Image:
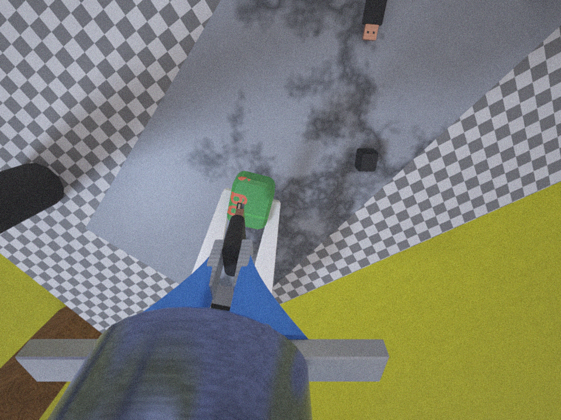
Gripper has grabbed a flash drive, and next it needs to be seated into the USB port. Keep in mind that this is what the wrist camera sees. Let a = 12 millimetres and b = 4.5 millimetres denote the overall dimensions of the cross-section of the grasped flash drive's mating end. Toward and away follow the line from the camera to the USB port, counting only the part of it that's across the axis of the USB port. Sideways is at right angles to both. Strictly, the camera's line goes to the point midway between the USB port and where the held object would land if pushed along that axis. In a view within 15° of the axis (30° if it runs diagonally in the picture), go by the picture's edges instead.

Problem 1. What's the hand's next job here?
Swing the flash drive's back end 3° left, pivoting on its tip. Turn it 14° clockwise, as seen from its back end. Move the flash drive 2.2 mm left and 7.8 mm away from the camera. Then push it straight in.

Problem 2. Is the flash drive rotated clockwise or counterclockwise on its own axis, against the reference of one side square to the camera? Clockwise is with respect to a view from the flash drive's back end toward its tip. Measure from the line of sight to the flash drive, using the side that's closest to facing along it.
Counterclockwise
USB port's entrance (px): (239, 211)
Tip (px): (240, 217)
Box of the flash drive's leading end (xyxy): [236, 208, 245, 226]
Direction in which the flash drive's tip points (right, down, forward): [-0.02, -0.48, 0.88]
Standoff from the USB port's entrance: 22.5 mm
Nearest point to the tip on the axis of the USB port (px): (233, 228)
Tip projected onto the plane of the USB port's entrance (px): (246, 202)
